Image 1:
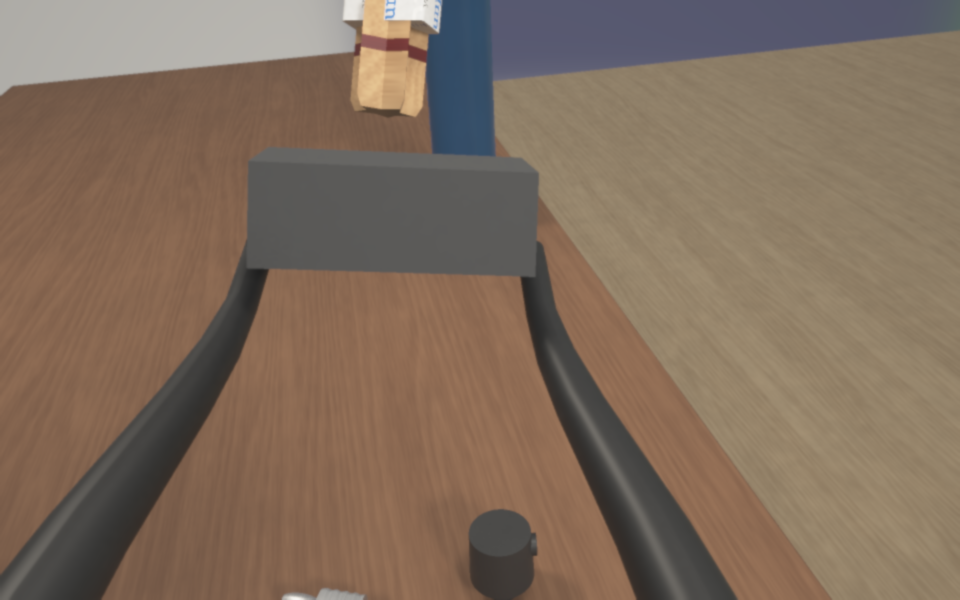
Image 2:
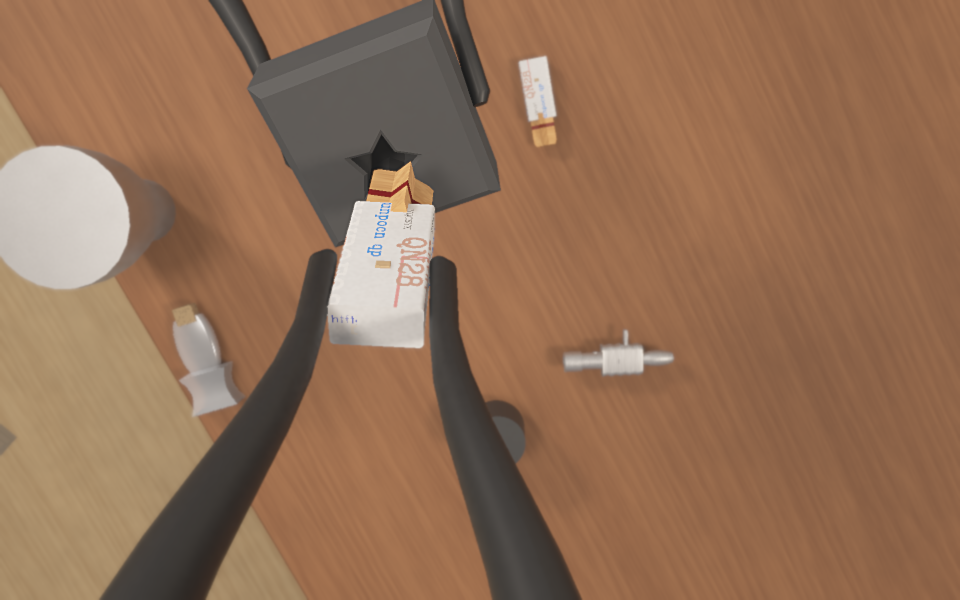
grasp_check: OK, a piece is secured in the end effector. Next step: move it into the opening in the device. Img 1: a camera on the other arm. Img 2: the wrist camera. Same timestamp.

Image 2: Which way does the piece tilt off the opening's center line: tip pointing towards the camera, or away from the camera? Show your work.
Tip at (401, 184)
30 mm back along its center line: (385, 274)
If it were straight, that would be at (395, 271)
The difference has a component of 4.8 px away from the camera
At about 5.22 px/mm, that's 4.8 / 5.22 = 0.9 mm
Its rear end leans asin(0.9 / 30) = 2° that way, so its tip points towards the camera
Final answer: towards
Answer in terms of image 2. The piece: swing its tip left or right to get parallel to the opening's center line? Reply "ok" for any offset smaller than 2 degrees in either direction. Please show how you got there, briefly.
Tip at (401, 184)
30 mm back along its center line: (385, 274)
If it were straight, that would be at (395, 271)
The difference has a component of 9.5 px left
At about 6.3 px/mm, that's 9.5 / 6.3 = 1.5 mm
Its rear end leans asin(1.5 / 30) = 3° that way, so its tip points right
Final answer: left
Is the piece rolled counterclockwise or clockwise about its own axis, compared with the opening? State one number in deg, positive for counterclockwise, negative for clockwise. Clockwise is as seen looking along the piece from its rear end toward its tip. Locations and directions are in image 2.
-23
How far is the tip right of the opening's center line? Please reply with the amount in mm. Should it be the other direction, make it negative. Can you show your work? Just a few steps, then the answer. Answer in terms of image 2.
Tip at (401, 184), opening at (384, 168)
Gap along the axis ≈ 8.8 mm
Pushed straight in, it lands at (403, 164)
Its miss has a component of 17.8 px right
Scale that way ≈ 5.05 px/mm
Offset = 17.8 / 5.05 = 3.5 mm
Final answer: 3.5
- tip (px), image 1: (383, 112)
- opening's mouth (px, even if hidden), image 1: (405, 168)
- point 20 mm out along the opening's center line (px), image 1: (409, 41)
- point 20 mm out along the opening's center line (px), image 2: (379, 217)
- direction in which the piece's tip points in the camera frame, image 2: [0.01, -0.60, 0.80]
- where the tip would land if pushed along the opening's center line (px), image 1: (382, 167)
